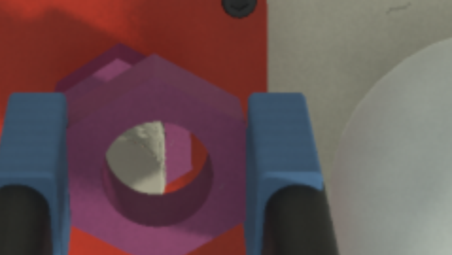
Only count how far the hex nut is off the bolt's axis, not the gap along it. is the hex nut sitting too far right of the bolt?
yes

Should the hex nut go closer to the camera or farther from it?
Farther
